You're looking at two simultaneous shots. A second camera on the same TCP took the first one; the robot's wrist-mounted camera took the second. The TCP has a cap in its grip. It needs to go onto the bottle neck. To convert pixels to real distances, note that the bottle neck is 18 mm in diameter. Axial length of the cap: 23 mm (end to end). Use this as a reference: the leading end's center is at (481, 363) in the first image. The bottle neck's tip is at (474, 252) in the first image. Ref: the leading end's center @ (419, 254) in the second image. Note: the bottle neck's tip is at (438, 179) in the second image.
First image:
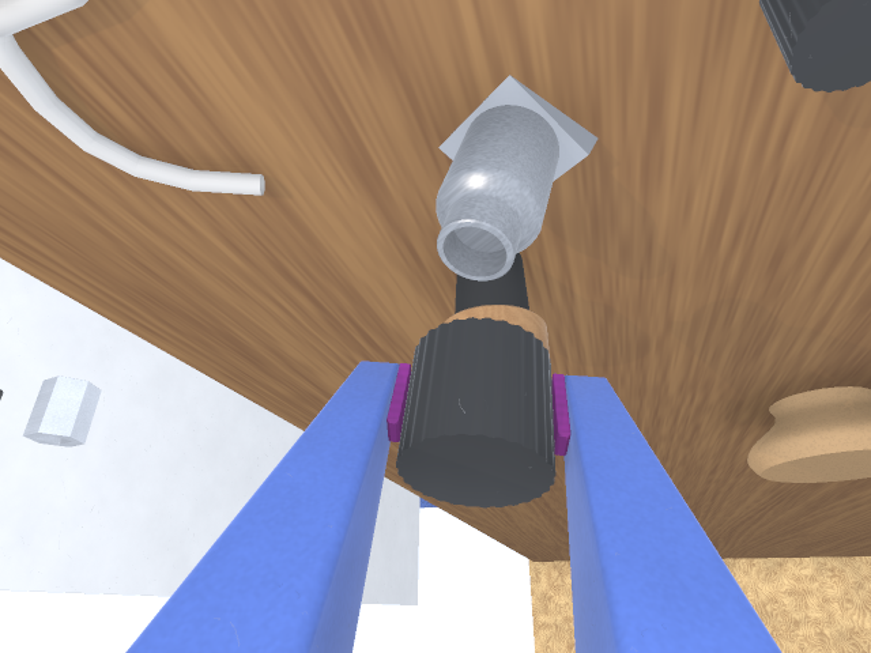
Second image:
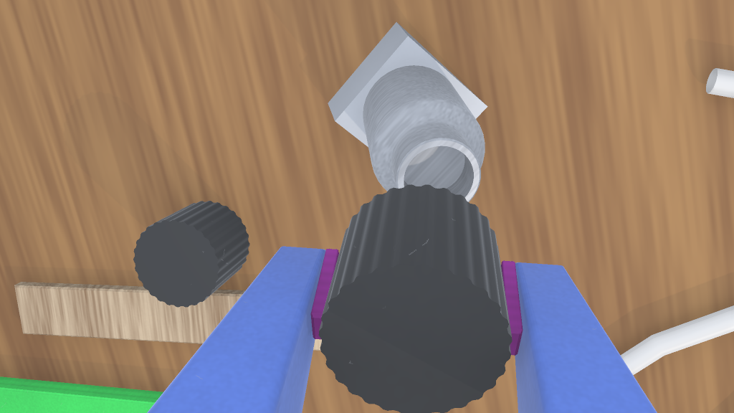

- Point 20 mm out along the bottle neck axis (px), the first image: (451, 317)
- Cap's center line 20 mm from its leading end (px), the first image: (475, 459)
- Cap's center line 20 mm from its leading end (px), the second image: (414, 331)
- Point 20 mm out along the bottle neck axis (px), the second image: (458, 224)
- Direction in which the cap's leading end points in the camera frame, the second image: [0.11, -0.46, 0.88]
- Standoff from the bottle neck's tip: 29.7 mm
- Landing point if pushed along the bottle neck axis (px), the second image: (398, 179)
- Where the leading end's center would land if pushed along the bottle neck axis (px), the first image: (511, 259)

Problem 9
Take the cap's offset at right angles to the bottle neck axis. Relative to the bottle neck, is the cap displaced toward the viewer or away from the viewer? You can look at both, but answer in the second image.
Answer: Toward the viewer

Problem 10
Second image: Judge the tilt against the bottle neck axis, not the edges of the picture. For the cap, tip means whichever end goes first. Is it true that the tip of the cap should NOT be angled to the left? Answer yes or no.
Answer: no

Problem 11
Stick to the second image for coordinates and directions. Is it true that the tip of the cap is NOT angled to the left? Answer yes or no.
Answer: yes

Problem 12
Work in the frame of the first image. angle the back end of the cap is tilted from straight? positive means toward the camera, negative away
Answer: +3°
